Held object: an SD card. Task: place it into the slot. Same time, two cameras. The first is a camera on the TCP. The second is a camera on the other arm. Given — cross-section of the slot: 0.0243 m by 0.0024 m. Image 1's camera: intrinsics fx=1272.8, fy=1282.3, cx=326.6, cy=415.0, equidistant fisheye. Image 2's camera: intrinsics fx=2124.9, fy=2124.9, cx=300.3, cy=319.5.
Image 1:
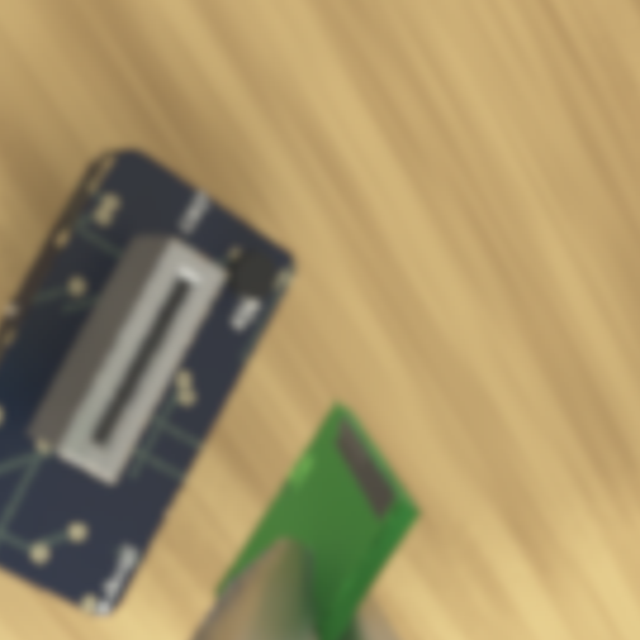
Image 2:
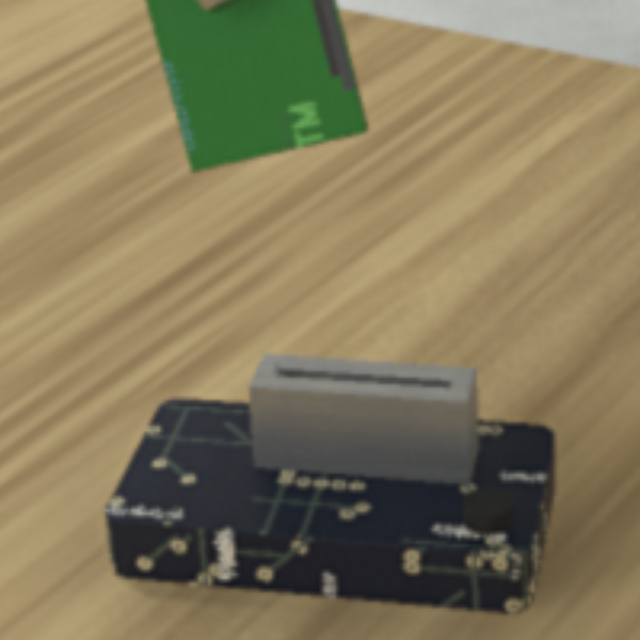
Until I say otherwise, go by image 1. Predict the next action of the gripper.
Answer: Tilt the SD card's tail end 13.0° toward the top of the picture and 16.9° away from the viewer, pivoting on its leading end. Shift the SD card 9.3 mm toward the top of the picture and 4.9 mm toward the viewer. Then push it straight in.
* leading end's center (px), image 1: (281,501)
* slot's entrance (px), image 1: (143,360)
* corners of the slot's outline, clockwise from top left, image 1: (181,272), (196,282), (106,449), (90,440)
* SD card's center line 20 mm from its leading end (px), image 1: (309,574)
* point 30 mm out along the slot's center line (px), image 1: (246,392)
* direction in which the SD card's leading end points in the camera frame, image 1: [-0.16, -0.26, 0.95]
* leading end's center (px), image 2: (279,152)
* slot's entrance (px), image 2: (363,375)
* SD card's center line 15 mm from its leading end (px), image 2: (250,39)
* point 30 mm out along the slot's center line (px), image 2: (355,181)
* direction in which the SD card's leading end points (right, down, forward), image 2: [0.25, 0.95, 0.19]
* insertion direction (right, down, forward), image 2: [0.05, 0.87, 0.49]
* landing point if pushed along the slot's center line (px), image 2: (293,394)
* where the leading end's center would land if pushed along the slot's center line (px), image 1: (150,441)

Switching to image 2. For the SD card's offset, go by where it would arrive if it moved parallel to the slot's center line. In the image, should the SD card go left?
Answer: No

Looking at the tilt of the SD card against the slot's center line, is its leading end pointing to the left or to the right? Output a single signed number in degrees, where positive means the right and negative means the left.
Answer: +11.6

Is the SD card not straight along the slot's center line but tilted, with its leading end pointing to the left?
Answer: no
